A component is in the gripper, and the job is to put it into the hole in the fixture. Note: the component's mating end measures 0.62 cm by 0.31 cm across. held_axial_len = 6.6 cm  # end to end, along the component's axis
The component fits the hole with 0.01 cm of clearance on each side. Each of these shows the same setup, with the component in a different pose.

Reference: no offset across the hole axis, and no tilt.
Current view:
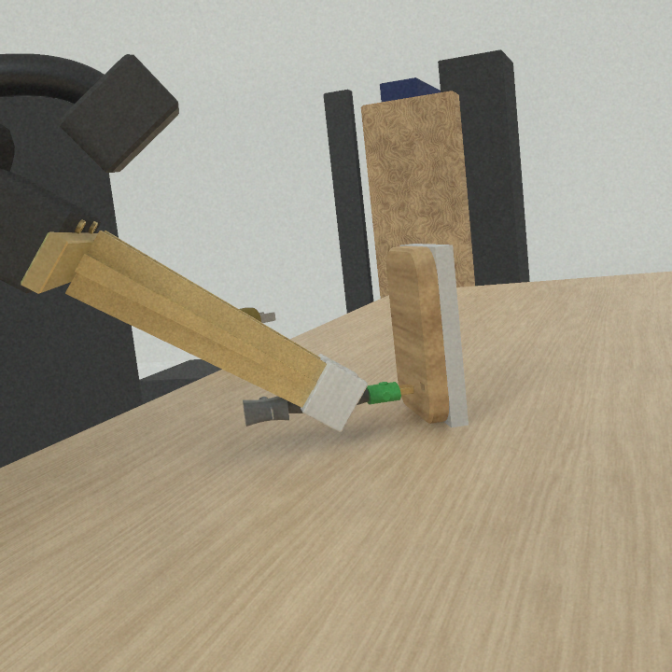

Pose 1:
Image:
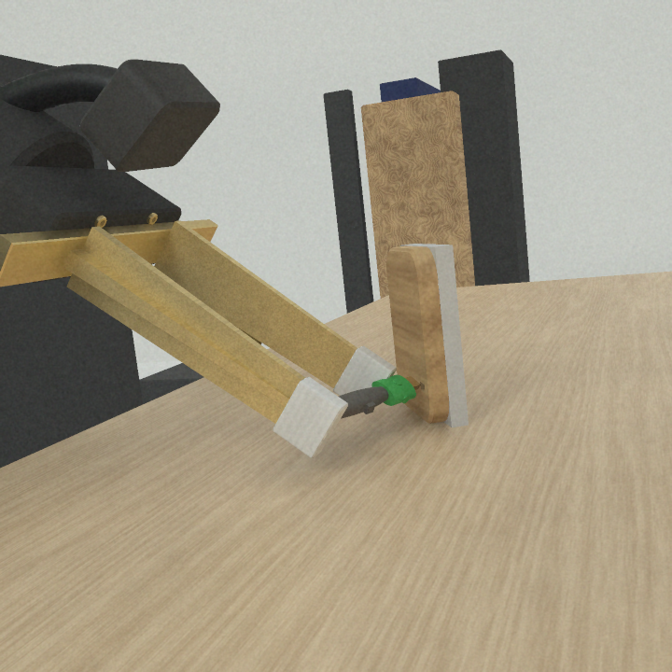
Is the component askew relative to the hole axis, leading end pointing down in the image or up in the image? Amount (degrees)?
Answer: Up, 7°
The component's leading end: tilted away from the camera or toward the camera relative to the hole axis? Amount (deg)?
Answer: Away, 32°
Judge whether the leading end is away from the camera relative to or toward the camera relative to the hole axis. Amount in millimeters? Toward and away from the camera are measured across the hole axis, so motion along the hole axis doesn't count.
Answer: Away, 4 mm

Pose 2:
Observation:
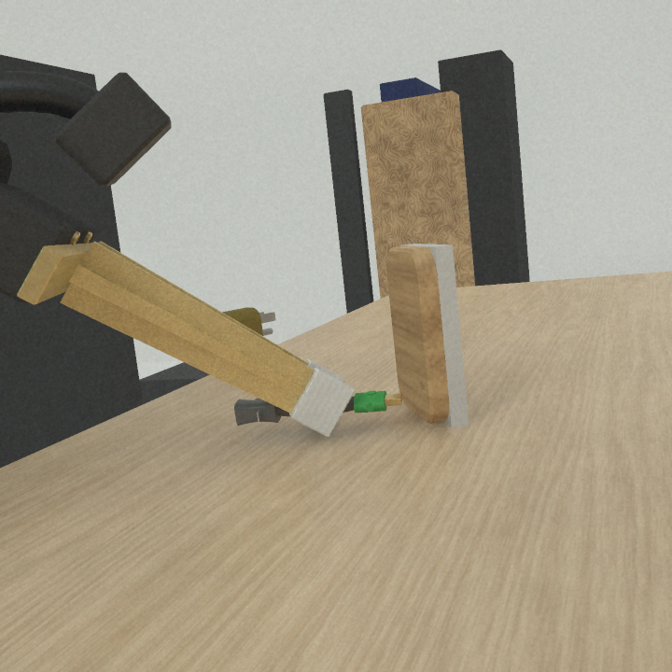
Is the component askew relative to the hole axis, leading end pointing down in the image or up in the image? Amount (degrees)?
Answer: Down, 4°
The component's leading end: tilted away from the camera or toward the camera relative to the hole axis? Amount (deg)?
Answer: Toward, 18°
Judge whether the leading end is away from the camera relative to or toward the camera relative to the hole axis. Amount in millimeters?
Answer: 0 mm

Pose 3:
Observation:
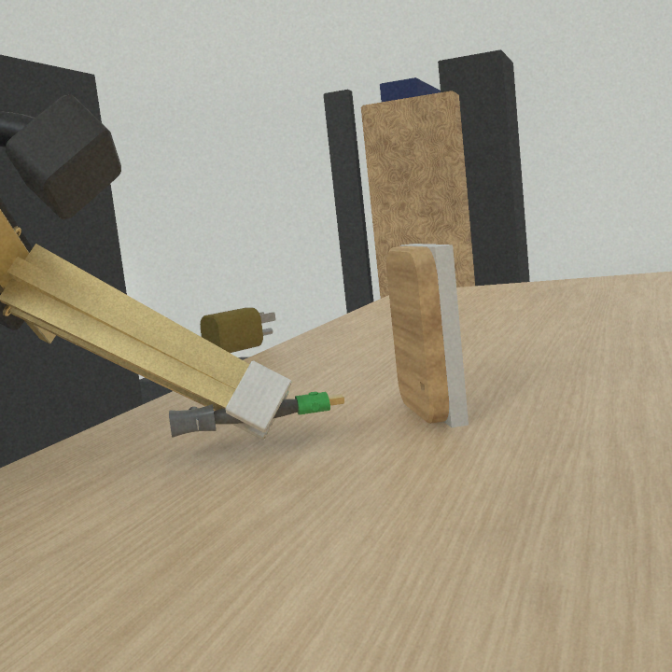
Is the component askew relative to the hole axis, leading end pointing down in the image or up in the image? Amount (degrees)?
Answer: 0°
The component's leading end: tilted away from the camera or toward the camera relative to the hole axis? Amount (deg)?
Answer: 0°
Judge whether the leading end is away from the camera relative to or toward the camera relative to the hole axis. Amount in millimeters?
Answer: 0 mm

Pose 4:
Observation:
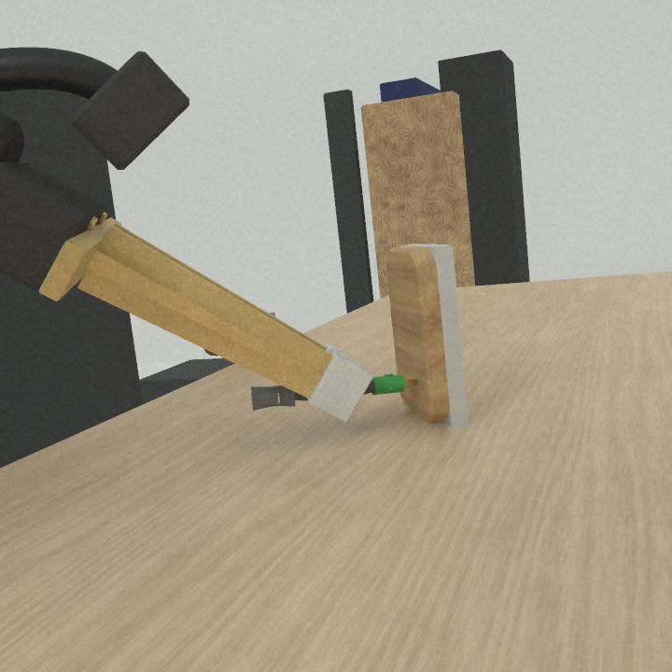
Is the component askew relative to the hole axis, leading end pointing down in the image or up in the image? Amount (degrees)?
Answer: Down, 2°
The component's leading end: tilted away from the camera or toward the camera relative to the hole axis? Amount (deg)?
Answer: Toward, 1°
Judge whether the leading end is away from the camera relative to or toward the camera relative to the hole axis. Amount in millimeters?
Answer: Away, 6 mm

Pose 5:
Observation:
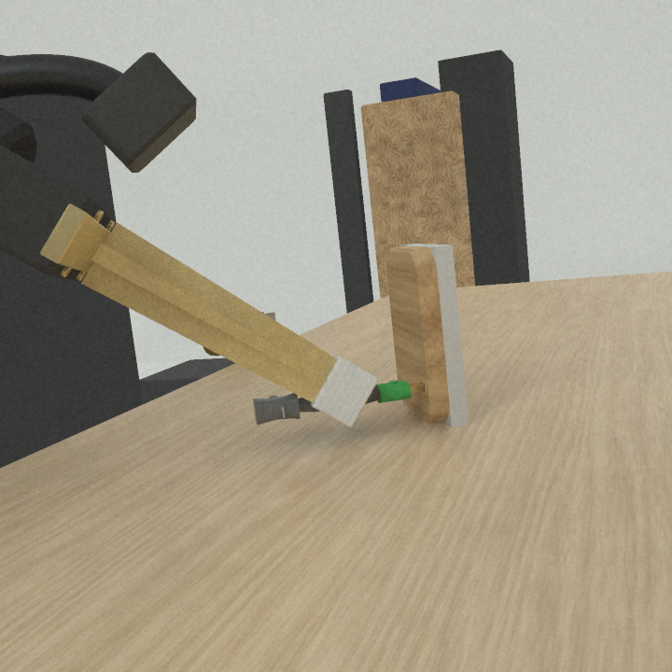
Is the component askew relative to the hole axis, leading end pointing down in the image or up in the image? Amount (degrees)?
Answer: 0°
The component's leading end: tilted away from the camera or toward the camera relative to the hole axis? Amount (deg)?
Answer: 0°
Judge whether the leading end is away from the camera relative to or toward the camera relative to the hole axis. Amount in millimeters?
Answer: 0 mm

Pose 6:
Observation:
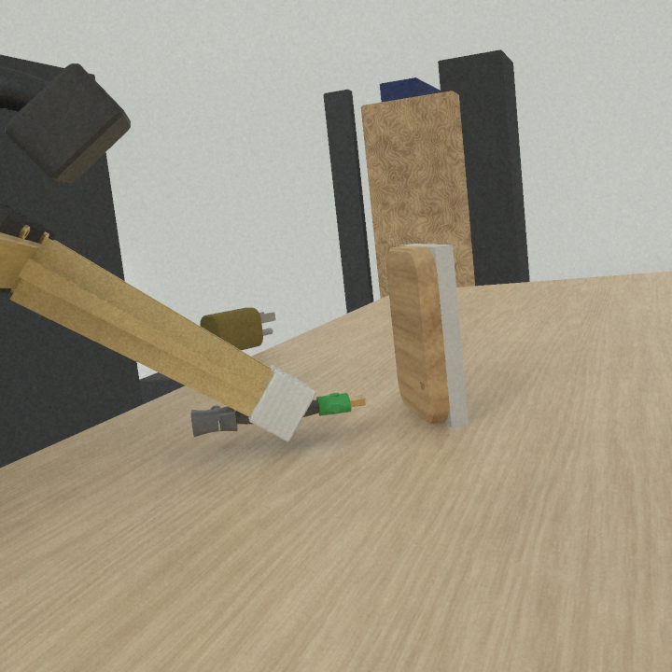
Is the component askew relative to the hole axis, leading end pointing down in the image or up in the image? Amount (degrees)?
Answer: Down, 1°
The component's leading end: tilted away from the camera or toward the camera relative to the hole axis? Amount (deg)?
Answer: Toward, 2°
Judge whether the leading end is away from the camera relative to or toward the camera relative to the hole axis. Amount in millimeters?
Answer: Toward, 1 mm
